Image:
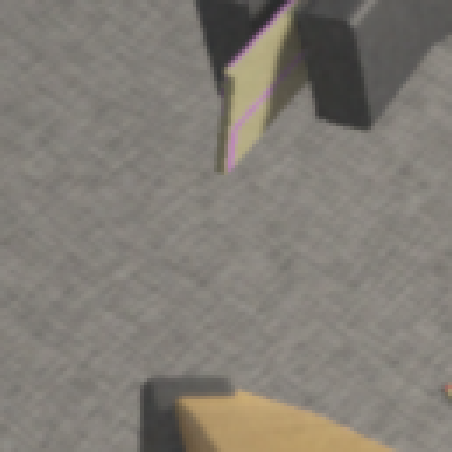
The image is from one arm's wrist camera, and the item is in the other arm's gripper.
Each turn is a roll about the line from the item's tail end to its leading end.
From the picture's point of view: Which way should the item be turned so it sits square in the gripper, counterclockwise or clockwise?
Counterclockwise
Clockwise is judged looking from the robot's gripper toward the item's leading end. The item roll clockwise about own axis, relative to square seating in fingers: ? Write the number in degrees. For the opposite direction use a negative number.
-17
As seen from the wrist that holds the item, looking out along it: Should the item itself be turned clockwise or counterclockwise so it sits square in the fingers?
Clockwise
